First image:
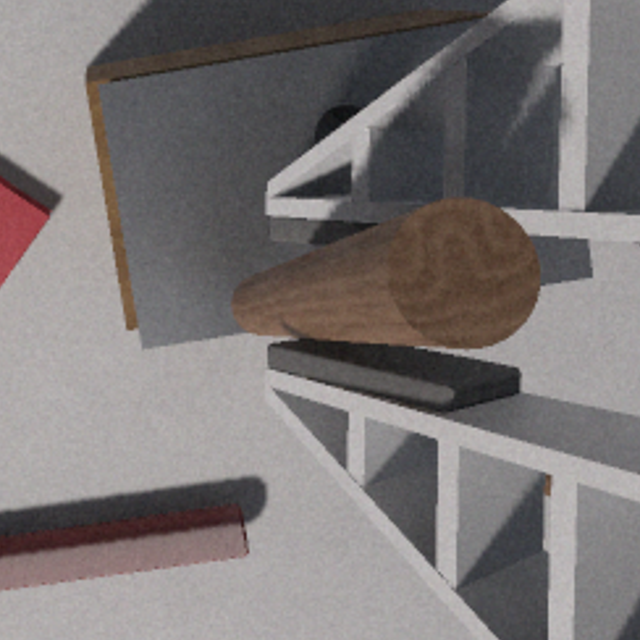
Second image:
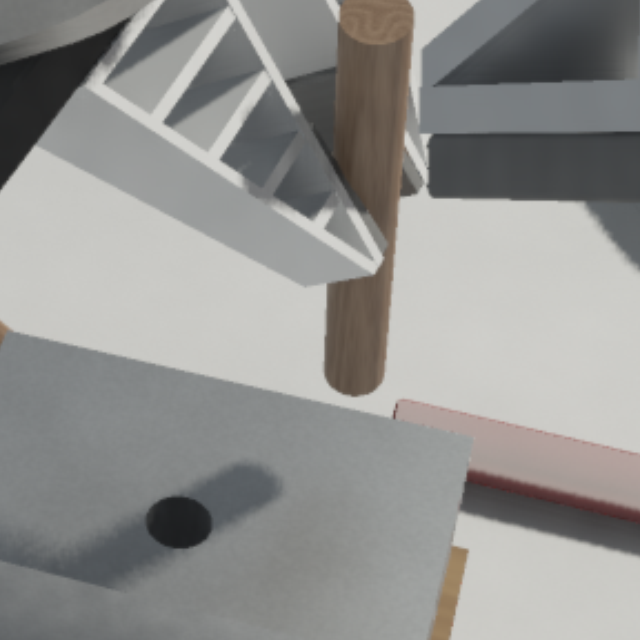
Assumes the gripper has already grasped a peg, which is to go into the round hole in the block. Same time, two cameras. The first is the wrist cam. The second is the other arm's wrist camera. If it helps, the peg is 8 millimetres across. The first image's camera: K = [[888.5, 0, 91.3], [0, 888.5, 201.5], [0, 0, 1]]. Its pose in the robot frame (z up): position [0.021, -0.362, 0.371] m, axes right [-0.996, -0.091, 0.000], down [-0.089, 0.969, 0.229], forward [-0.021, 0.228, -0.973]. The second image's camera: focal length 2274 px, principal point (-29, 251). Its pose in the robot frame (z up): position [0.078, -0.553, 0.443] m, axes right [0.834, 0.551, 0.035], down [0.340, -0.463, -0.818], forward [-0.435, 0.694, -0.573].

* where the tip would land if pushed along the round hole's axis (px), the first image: (245, 286)

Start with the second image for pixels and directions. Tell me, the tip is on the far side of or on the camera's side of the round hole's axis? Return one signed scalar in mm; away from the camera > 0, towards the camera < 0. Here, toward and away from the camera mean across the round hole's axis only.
16.8

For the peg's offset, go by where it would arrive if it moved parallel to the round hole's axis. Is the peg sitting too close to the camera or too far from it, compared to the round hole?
Too far
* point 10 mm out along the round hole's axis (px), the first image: (364, 134)
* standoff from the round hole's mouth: 14.9 mm
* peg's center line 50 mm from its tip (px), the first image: (360, 289)
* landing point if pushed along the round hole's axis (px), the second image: (343, 445)
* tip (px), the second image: (354, 370)
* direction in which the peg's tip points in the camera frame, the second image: [0.10, 0.57, 0.81]
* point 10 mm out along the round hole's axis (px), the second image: (182, 472)
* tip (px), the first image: (261, 304)

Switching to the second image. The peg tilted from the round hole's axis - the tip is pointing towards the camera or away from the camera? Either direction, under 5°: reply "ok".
away

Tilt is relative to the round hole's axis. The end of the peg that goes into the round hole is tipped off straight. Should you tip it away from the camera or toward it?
toward
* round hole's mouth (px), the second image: (179, 522)

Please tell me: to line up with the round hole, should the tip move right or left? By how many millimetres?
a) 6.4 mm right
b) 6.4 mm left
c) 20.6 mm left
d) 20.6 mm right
c

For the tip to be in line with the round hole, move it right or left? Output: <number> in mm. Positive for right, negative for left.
-20.6
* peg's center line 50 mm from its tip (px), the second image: (369, 136)
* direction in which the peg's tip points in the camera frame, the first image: [0.04, 0.14, 0.99]
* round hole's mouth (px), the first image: (345, 135)

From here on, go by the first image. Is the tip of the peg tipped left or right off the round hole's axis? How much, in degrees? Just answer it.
right, 1°
